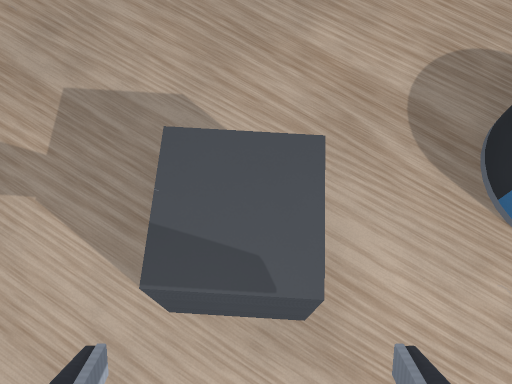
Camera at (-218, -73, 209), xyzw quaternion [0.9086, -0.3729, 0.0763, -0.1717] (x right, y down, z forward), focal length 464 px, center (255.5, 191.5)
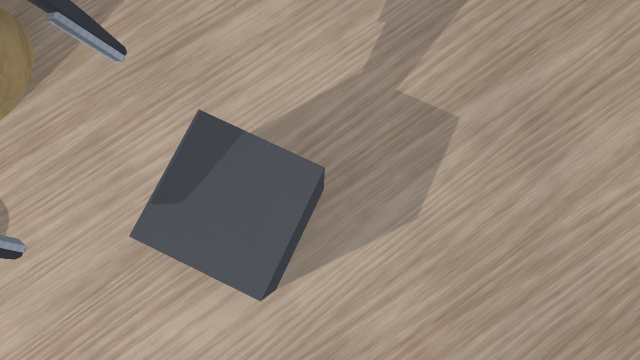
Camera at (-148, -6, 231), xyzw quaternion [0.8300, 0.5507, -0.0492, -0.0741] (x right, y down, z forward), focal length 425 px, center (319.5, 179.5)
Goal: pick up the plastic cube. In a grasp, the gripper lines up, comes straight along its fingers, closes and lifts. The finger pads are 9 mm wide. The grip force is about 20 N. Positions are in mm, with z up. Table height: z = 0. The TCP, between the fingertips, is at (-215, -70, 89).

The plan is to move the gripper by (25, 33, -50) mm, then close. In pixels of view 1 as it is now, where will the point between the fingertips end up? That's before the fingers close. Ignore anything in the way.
(236, 245)

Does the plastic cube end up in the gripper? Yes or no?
Yes

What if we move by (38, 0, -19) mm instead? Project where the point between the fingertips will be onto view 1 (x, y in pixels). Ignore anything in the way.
(341, 266)

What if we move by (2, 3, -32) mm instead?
(247, 349)

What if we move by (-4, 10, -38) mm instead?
(220, 350)

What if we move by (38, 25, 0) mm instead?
(284, 187)
